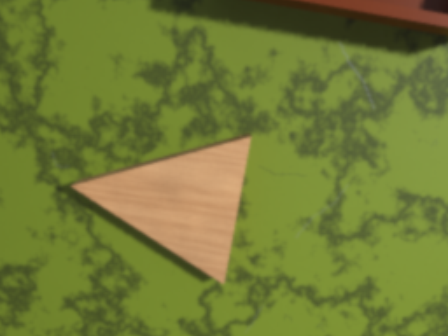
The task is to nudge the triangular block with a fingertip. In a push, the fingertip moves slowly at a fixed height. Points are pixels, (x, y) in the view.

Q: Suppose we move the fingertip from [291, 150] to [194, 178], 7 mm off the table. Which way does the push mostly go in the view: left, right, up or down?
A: left

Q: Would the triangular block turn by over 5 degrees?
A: Yes.
